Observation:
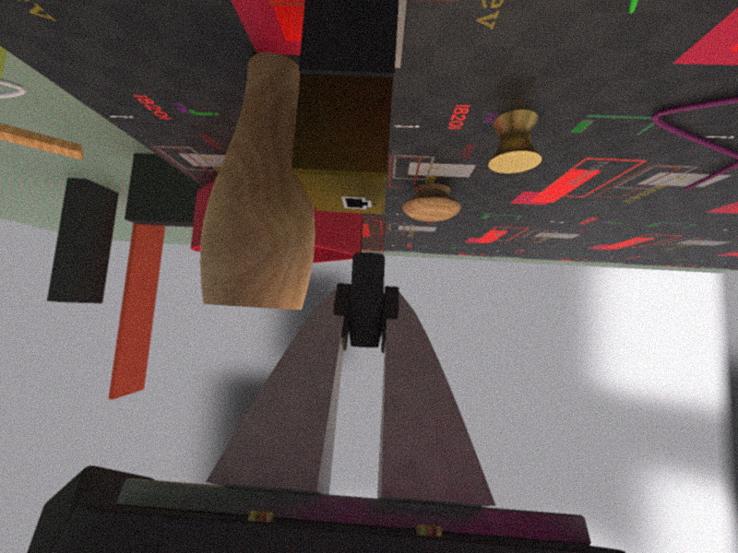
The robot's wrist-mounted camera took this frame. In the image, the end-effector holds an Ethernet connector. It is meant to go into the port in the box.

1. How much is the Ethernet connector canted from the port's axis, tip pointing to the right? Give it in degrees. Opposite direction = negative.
-1
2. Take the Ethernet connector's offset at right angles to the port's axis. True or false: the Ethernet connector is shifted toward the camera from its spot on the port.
True
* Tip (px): (371, 218)
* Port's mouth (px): (354, 203)
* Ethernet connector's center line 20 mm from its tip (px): (368, 270)
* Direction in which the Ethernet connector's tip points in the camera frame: [0.05, -0.99, 0.12]
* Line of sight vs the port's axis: 72 degrees
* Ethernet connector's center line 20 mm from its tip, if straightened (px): (367, 270)
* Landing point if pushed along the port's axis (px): (372, 198)
